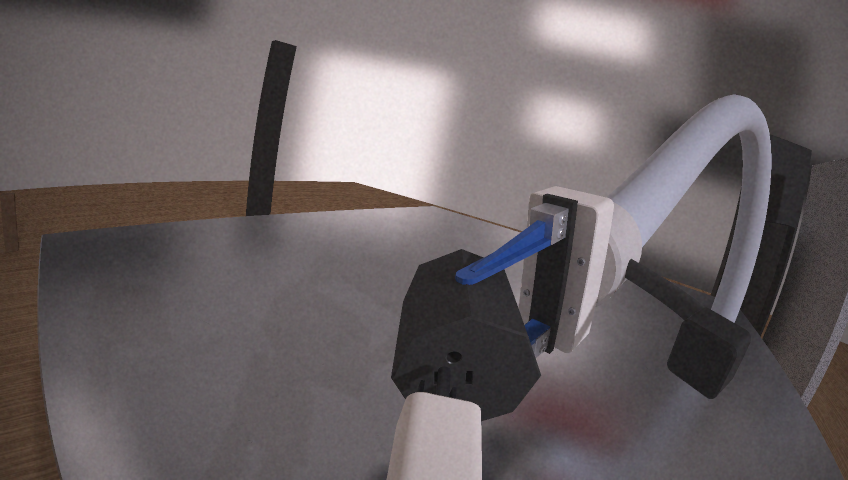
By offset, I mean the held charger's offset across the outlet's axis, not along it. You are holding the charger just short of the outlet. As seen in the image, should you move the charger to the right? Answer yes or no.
Yes
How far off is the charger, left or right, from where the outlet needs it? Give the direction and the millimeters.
5.2 mm left
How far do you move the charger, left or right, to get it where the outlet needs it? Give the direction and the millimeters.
5.2 mm right
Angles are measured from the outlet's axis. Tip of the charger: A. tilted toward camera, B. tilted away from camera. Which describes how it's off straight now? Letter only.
A
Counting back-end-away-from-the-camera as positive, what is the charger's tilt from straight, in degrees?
4 degrees
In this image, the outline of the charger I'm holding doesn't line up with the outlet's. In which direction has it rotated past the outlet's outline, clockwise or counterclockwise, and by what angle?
Clockwise, 15°.
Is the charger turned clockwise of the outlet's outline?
Yes.
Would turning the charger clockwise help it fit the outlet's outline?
No.
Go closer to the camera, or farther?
Closer.
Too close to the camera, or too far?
Too far.
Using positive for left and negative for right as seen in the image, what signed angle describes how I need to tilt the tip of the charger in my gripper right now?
3°
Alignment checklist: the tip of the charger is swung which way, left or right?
right
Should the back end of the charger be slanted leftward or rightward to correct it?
It should be slanted rightward.
